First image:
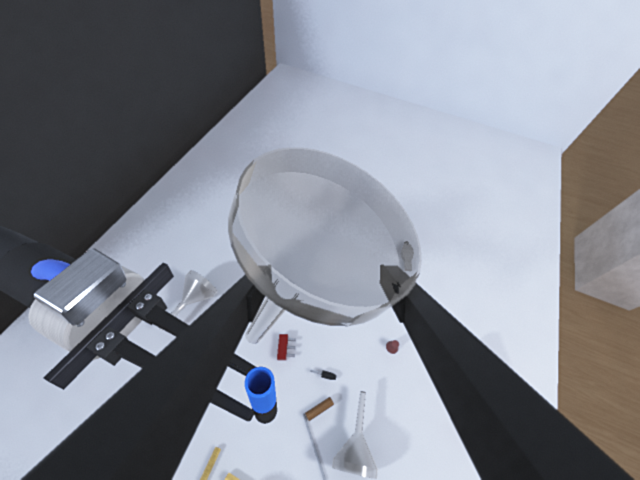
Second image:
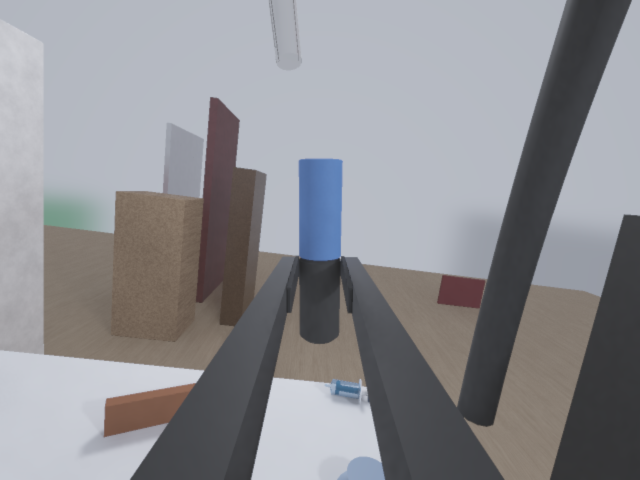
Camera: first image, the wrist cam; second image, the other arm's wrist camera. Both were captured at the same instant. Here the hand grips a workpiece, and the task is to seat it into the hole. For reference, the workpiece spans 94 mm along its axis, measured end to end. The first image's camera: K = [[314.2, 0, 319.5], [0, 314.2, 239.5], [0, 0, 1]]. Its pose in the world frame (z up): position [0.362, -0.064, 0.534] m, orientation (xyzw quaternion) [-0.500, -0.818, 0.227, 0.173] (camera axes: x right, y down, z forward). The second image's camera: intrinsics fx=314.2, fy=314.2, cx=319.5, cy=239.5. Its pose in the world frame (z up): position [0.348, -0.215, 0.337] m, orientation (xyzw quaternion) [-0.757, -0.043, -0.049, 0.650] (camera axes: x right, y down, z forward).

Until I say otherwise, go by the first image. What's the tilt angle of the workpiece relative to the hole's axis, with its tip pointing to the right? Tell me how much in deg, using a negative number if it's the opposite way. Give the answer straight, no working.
-18
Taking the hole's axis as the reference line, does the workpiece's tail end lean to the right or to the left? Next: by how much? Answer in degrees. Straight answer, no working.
right, 18°
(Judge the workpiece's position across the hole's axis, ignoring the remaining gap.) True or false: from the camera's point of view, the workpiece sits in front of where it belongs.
False
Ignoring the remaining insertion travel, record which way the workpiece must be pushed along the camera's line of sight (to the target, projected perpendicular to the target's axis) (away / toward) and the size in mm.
Toward, 13.0 mm
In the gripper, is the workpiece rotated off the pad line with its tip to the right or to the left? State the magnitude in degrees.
left, 25°
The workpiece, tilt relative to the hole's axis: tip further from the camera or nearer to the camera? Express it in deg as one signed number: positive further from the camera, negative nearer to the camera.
8
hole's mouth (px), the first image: (259, 381)
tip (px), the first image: (253, 335)
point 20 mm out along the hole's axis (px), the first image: (256, 369)
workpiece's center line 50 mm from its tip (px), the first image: (286, 288)
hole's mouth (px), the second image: (320, 159)
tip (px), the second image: (289, 61)
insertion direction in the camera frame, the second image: [-0.01, 0.98, 0.18]
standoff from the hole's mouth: 30.3 mm
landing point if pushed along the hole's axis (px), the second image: (289, 158)
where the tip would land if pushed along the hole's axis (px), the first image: (258, 357)
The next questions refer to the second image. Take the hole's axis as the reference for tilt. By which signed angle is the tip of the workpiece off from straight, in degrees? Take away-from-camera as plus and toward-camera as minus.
-18°
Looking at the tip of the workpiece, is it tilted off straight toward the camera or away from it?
Toward
